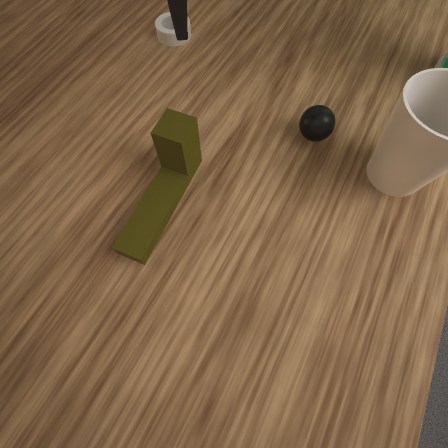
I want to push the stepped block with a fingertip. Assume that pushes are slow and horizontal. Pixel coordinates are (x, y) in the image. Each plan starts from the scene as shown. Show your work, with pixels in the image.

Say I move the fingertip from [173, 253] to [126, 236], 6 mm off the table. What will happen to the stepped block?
Center of mass: [168, 174]
Looking along the push, its line passes 74 mm left of the center of mass.
Pushing on the left turns it clockwise.
Answer: It slides, and turns clockwise by about 20° (seen from above).

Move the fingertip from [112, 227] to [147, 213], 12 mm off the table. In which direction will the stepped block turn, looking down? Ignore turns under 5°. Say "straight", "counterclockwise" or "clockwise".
Center of mass: [168, 174]
Looking along the push, its line passes 28 mm right of the center of mass.
Pushing on the right turns it counterclockwise.
Answer: counterclockwise

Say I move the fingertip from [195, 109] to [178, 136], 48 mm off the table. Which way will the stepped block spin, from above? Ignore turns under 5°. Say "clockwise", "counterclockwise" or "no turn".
Center of mass: [168, 174]
The line of the push goes through the center of mass.
That leaves almost no lever to turn it.
Answer: no turn
